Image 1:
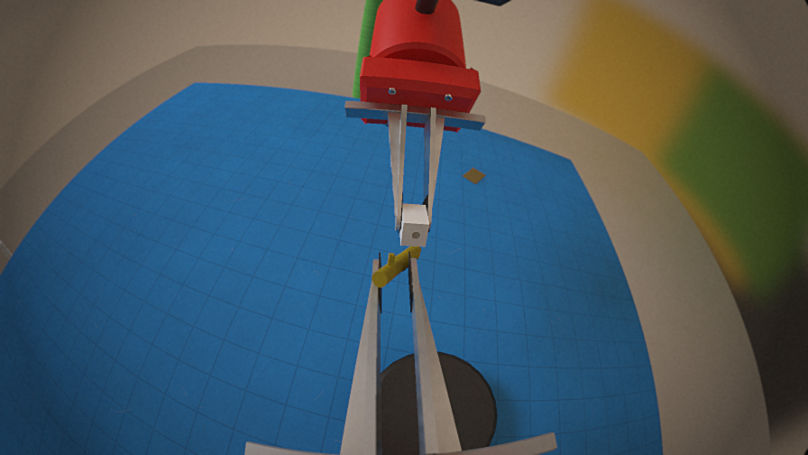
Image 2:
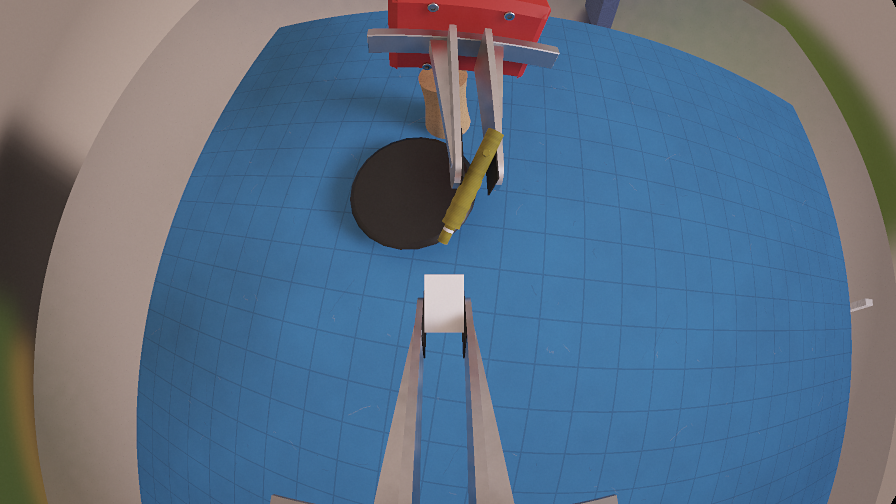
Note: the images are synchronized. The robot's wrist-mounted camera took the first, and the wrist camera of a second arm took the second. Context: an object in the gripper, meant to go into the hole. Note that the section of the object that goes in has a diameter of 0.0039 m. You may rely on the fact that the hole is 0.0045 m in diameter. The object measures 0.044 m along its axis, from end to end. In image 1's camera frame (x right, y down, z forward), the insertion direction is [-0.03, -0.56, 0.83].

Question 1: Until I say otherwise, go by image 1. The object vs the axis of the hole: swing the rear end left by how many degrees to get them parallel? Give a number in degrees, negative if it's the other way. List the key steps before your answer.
Tip at (417, 249)
30 mm back along its center line: (394, 268)
If it were straight, that would be at (423, 295)
The difference has a component of 25.1 px left
At about 2.5 px/mm, that's 25.1 / 2.5 = 10.0 mm
Its rear end leans asin(10.0 / 30) = 19° that way, so its tip points right
Answer: -19
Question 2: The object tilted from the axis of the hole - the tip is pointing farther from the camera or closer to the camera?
Farther
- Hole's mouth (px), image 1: (416, 235)
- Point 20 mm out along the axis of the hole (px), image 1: (419, 260)
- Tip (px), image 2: (442, 242)
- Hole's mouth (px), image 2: (442, 274)
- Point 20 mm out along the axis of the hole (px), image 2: (442, 219)
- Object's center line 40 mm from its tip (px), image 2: (491, 141)
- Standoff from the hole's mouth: 11.8 mm
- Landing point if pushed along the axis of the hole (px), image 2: (442, 274)
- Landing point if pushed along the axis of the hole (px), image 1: (415, 235)
